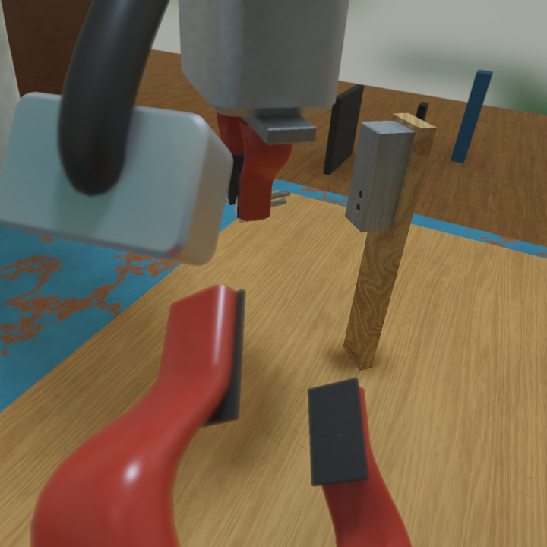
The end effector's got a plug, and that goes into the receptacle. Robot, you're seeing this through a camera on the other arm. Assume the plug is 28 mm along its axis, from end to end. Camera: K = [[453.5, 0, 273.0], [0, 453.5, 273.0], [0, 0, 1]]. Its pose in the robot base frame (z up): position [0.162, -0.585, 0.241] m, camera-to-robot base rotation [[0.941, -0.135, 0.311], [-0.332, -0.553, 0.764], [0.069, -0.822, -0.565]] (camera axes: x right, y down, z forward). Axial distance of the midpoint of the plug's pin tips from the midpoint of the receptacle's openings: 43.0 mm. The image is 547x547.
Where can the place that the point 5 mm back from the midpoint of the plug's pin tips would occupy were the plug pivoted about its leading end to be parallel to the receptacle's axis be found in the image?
[278, 197]

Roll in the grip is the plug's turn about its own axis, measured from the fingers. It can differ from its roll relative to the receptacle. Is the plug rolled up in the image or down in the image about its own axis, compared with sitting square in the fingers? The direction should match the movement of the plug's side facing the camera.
Down

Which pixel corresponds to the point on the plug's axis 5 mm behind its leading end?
[278, 198]

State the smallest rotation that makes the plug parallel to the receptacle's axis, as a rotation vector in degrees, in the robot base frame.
[0, 5, -5]

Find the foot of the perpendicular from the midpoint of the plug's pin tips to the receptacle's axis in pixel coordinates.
[288, 208]

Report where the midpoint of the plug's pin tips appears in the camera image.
[287, 196]

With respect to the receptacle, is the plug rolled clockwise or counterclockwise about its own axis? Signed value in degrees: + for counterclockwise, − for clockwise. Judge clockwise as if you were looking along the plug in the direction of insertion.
-32

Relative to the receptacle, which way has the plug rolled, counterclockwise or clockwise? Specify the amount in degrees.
32° clockwise

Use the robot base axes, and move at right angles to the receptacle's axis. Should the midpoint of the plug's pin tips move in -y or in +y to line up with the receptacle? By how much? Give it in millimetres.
3 mm -y

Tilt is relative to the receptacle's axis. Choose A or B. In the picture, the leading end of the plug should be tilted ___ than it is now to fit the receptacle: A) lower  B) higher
A

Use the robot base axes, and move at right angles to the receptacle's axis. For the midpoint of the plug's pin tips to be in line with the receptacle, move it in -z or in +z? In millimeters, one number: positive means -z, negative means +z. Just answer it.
5

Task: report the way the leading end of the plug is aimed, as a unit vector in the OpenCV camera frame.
[0.91, -0.25, 0.32]

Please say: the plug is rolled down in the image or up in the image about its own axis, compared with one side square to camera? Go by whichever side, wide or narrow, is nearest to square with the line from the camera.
Up

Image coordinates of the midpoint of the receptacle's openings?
[358, 201]

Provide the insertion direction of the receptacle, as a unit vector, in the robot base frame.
[1.00, 0.00, 0.00]

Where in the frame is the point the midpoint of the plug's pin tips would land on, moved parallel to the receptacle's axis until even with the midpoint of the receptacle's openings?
[358, 190]
